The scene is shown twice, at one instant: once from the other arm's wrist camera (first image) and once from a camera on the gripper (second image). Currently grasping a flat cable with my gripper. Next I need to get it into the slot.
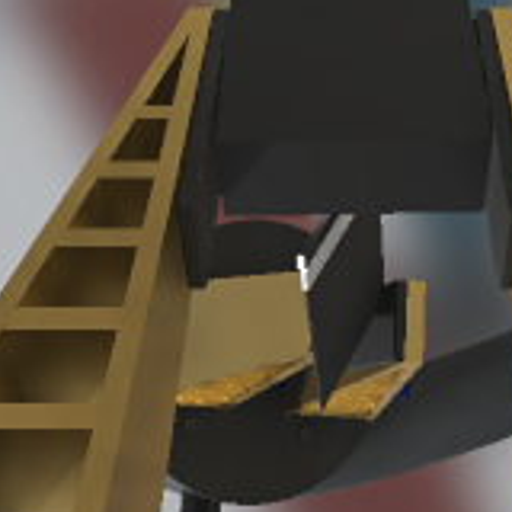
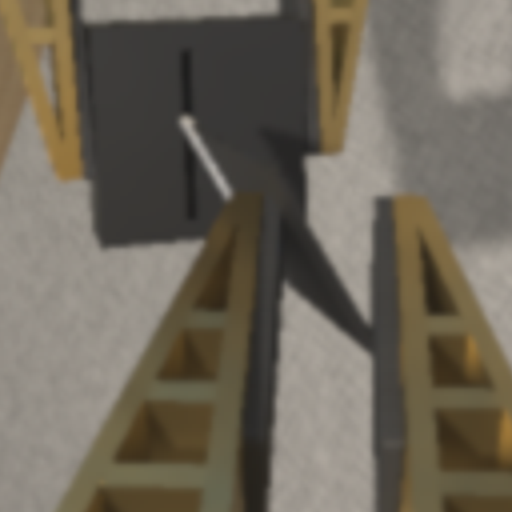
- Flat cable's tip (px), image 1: [340, 194]
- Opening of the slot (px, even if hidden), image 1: [336, 113]
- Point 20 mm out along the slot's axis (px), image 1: [337, 193]
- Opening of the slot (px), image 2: [190, 136]
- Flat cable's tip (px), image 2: [224, 193]
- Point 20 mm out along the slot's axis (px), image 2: [211, 154]
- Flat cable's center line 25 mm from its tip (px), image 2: [269, 226]
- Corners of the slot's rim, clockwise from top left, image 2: [181, 51], [191, 50], [198, 219], [188, 220]
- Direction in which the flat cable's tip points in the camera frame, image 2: [-0.32, -0.14, 0.94]
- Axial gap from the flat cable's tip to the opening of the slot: 0.027 m
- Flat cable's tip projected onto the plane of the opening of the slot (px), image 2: [193, 164]
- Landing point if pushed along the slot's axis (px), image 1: [339, 90]
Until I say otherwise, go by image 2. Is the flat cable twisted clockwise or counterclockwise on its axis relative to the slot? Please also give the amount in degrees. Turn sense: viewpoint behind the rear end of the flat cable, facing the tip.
28.4 degrees counterclockwise
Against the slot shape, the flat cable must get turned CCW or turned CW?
CW
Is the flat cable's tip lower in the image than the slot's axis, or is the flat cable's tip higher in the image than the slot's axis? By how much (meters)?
0.005 m lower
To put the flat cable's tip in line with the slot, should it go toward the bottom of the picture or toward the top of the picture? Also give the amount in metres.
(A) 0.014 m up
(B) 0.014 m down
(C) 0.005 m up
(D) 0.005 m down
C
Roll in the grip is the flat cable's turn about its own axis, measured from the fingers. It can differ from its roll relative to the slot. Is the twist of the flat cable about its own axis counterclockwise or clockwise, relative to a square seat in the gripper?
Counterclockwise
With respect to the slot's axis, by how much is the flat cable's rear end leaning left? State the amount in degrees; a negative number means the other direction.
-3.0
